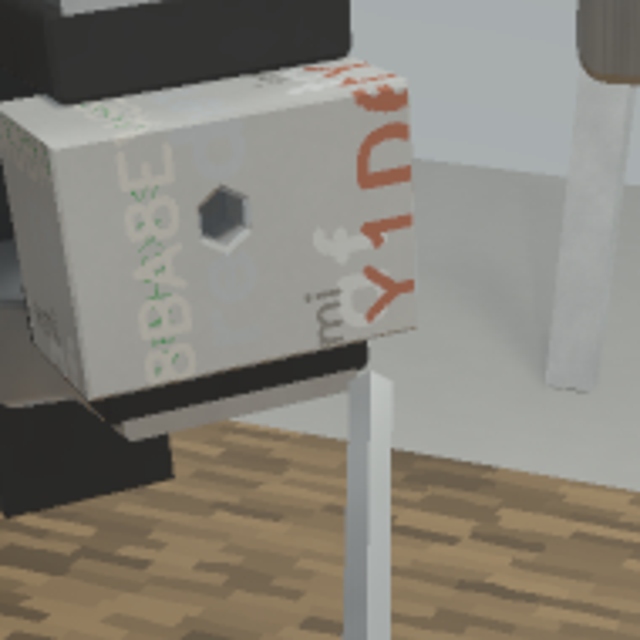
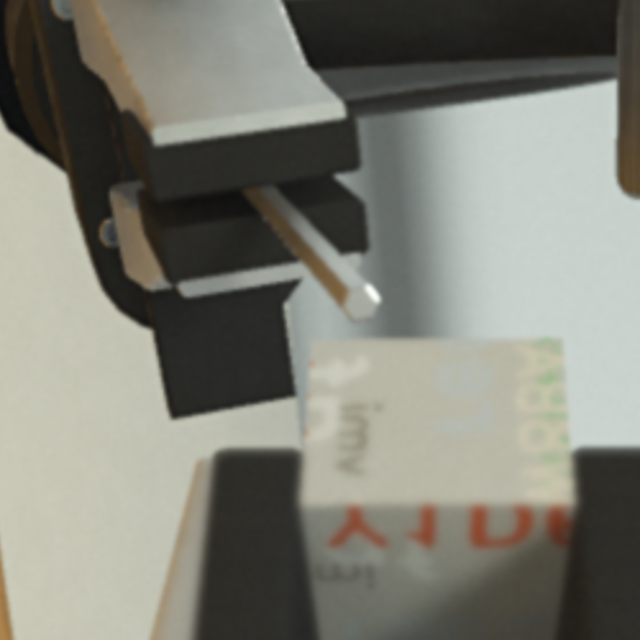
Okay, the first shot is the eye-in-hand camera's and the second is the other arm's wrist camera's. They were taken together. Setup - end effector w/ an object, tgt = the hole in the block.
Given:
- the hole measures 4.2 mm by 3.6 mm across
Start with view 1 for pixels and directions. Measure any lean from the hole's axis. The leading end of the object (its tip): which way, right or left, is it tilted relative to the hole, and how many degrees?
Right, 24°
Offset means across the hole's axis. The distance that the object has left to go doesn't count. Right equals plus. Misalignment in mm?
5.0 mm
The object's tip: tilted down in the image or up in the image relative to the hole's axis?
up
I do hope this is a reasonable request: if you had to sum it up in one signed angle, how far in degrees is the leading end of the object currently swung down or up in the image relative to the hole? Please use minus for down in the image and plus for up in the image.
+19°
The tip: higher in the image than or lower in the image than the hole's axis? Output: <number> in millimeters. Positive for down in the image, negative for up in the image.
8.6
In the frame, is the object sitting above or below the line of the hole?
Below
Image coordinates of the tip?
(370, 389)
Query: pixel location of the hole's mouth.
(224, 219)
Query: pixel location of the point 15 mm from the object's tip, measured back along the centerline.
(368, 531)
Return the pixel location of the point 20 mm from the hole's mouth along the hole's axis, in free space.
(328, 289)
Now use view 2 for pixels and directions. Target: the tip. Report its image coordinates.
(360, 304)
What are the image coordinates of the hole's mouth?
(462, 475)
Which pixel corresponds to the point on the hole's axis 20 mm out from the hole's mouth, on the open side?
(459, 309)
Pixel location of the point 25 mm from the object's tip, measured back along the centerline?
(300, 237)
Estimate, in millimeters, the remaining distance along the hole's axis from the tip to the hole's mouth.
16.1 mm
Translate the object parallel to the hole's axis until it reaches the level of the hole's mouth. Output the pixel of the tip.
(354, 441)
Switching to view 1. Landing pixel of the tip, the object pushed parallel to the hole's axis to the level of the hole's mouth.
(286, 326)
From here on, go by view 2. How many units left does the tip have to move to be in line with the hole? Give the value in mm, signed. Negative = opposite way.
-9.1
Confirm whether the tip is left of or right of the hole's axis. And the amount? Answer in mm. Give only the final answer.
left, 9.1 mm
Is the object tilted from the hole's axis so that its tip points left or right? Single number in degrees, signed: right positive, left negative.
17
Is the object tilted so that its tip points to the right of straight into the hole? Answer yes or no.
yes
